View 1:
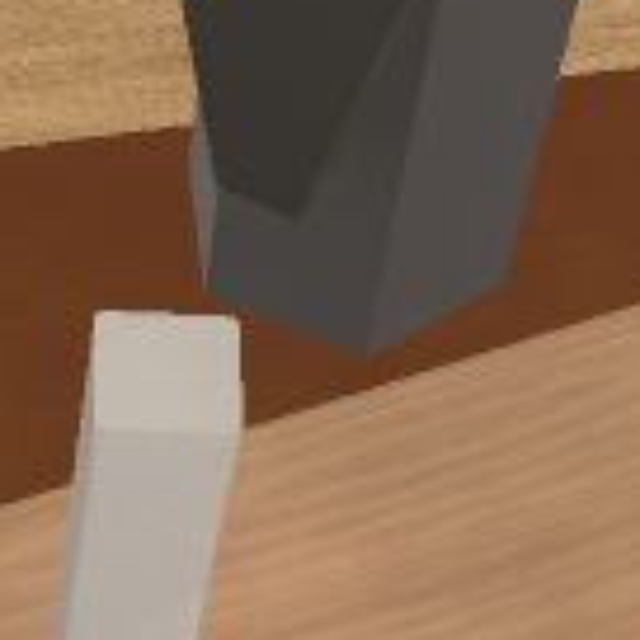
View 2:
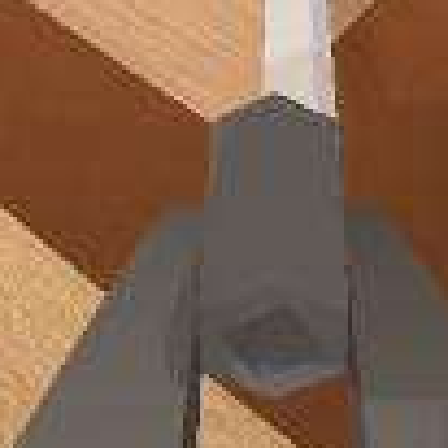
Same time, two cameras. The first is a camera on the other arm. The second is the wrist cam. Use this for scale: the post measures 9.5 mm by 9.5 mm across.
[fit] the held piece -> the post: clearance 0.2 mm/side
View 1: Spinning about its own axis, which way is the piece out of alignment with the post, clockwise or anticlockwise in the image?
It's out anticlockwise.
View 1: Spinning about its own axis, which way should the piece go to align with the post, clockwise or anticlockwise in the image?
It should go clockwise.
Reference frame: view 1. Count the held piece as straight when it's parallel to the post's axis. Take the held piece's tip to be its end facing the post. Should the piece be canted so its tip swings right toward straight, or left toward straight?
Left
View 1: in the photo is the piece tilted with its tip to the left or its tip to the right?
right
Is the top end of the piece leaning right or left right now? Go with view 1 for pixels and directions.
Left
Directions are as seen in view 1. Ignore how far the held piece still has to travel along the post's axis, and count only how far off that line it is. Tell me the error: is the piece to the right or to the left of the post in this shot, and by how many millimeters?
To the right, 8.8 millimeters
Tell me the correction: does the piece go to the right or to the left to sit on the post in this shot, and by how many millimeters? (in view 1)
To the left, 8.8 millimeters
